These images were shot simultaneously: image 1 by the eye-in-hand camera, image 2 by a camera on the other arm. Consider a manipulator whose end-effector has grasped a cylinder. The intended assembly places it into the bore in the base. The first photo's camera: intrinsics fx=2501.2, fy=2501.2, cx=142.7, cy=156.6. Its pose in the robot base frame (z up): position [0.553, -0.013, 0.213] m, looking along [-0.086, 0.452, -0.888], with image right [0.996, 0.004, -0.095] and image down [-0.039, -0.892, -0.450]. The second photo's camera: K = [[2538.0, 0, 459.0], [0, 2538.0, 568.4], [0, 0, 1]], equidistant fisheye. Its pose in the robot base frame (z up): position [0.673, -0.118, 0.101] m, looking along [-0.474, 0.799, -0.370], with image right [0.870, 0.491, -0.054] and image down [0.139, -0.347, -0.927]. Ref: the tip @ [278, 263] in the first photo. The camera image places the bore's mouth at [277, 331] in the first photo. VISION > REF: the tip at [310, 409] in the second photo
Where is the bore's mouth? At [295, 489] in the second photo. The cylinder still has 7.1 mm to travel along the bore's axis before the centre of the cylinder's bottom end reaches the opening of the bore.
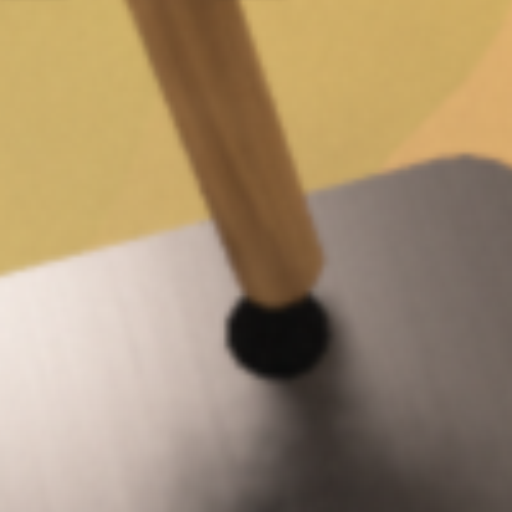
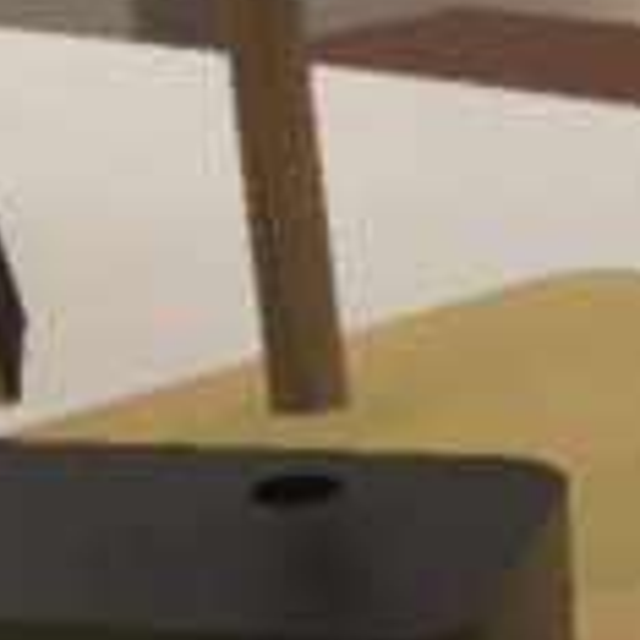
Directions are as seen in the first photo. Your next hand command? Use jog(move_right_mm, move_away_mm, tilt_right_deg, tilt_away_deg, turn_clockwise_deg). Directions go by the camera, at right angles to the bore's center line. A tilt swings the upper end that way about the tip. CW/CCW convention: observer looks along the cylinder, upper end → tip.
jog(-0.7, -2.9, 7, -8, 0)
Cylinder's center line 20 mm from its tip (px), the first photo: [229, 127]
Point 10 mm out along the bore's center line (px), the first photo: [271, 282]
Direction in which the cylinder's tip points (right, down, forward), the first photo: [0.23, 0.55, 0.81]
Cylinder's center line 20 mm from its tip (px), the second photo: [285, 199]
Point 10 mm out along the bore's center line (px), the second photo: [287, 389]
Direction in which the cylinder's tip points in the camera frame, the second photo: [0.11, 0.97, 0.20]
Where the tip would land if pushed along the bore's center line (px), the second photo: [316, 480]
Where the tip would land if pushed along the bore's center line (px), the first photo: [282, 298]
